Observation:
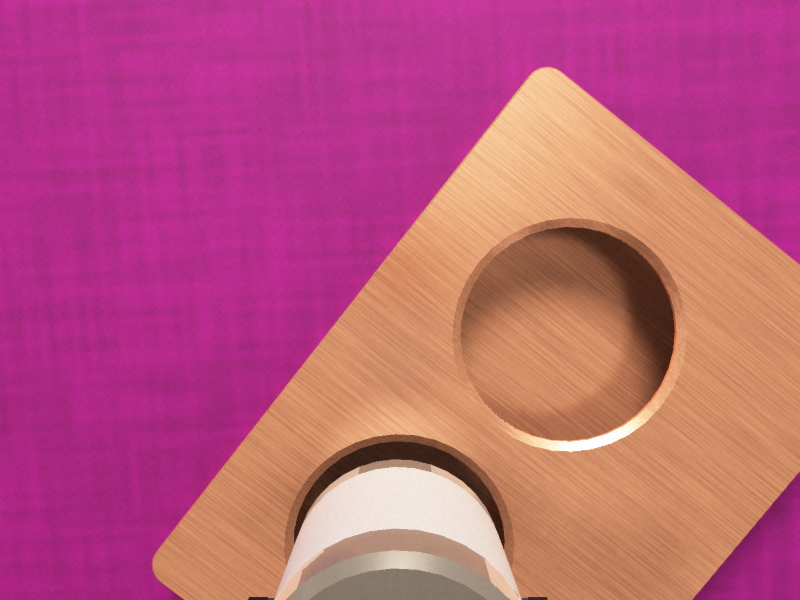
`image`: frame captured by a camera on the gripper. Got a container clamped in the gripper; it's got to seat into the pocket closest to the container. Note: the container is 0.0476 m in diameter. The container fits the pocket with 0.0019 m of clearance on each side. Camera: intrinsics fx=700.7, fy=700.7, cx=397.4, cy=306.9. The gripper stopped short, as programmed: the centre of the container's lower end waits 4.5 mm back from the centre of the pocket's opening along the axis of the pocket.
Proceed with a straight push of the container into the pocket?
Yes. It's lined up and straight, so slide it straight in.
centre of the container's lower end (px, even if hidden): (398, 556)
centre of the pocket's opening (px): (399, 547)
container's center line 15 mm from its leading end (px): (398, 586)
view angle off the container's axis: 23.3°
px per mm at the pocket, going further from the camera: 4.1
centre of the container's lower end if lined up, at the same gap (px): (399, 555)
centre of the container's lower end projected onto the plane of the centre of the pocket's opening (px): (398, 548)
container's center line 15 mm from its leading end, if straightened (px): (398, 586)
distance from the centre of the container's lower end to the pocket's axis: 0.4 mm
